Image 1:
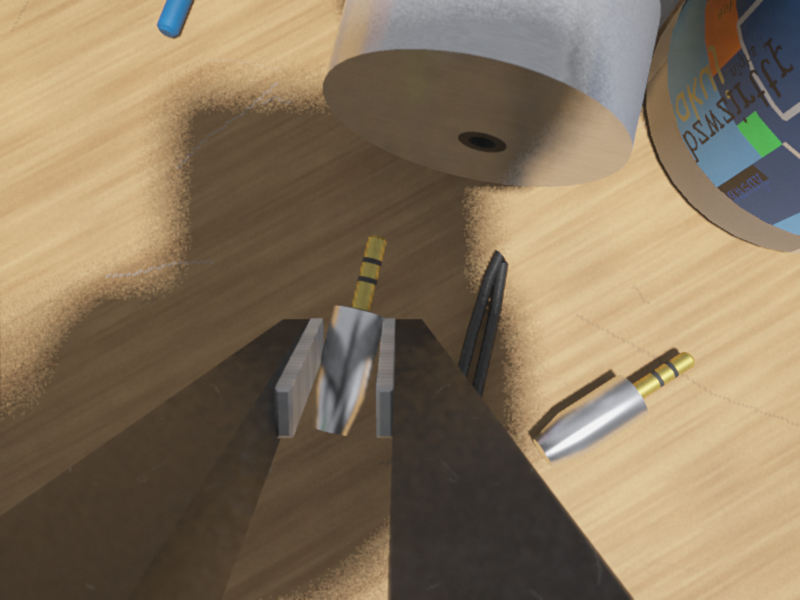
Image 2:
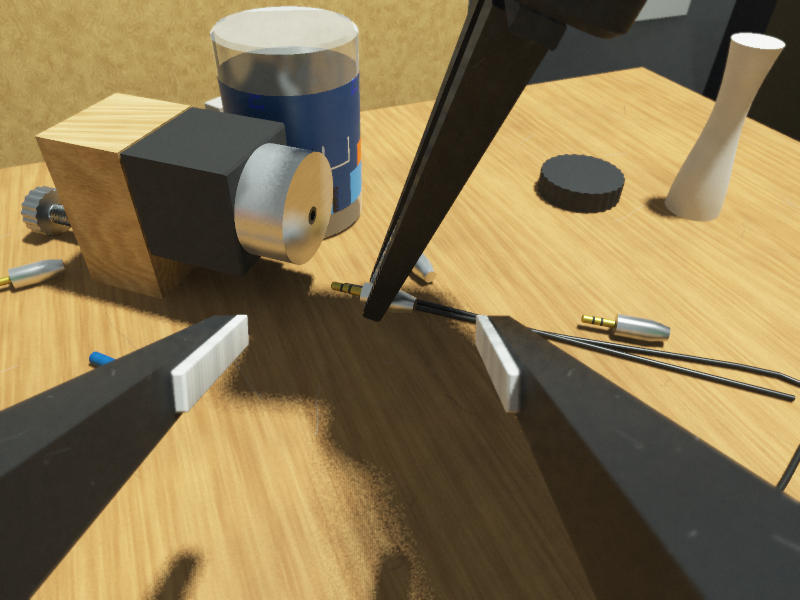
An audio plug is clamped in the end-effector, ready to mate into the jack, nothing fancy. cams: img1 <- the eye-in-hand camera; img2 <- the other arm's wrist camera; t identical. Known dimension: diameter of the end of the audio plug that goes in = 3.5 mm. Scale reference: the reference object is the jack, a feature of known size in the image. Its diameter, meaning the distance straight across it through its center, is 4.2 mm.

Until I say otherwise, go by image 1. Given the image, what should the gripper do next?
Move the audio plug 12.9 mm right and 22.6 mm to the near side. Then push it straight in.
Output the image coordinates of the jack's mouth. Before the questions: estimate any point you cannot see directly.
(482, 142)
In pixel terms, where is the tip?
(378, 237)
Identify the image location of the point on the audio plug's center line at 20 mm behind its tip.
(351, 345)
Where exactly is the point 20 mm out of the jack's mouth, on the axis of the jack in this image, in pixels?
(452, 268)
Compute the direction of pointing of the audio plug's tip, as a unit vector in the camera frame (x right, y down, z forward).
[0.23, -0.97, 0.11]
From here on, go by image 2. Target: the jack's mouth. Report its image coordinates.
(312, 215)
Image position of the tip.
(332, 285)
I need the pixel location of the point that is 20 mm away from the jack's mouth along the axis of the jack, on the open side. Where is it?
(358, 225)
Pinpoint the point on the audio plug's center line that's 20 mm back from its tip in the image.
(378, 296)
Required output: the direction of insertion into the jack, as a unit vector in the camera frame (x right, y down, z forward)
[-0.95, -0.23, 0.23]
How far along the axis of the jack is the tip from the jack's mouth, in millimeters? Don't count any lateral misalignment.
13.4 mm
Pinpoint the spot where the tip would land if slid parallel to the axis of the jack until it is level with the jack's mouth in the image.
(302, 277)
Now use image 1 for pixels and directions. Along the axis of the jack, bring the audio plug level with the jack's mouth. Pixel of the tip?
(395, 167)
